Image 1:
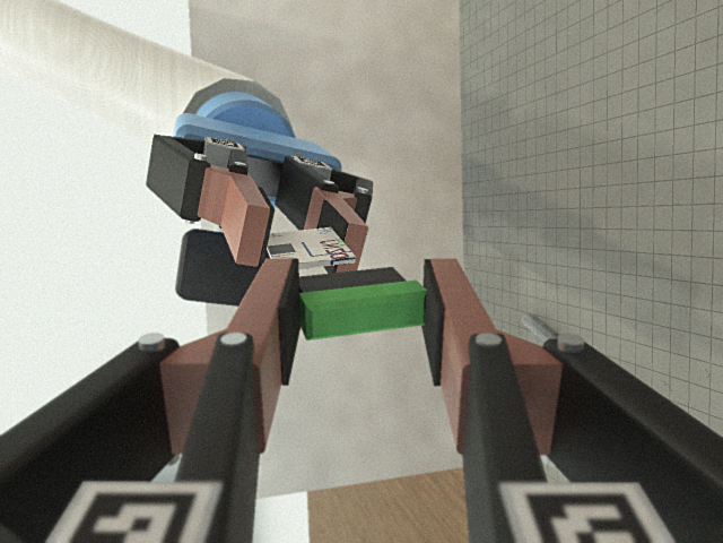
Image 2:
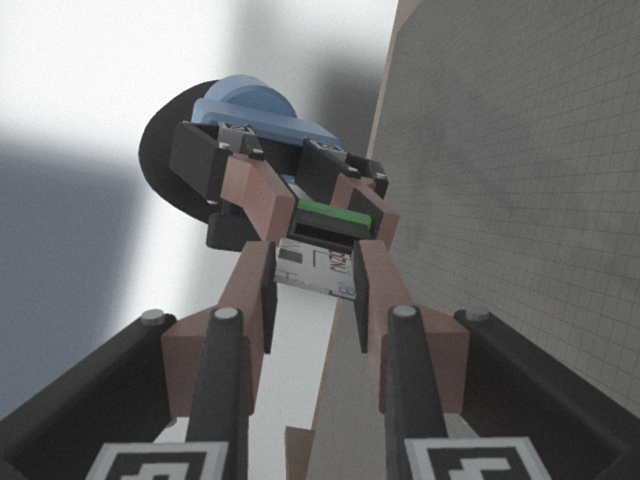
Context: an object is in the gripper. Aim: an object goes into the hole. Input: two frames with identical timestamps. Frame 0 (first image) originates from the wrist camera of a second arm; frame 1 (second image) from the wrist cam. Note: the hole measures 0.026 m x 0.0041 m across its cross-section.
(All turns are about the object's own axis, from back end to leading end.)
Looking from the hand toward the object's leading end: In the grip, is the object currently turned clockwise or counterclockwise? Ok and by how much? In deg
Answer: 16 deg clockwise
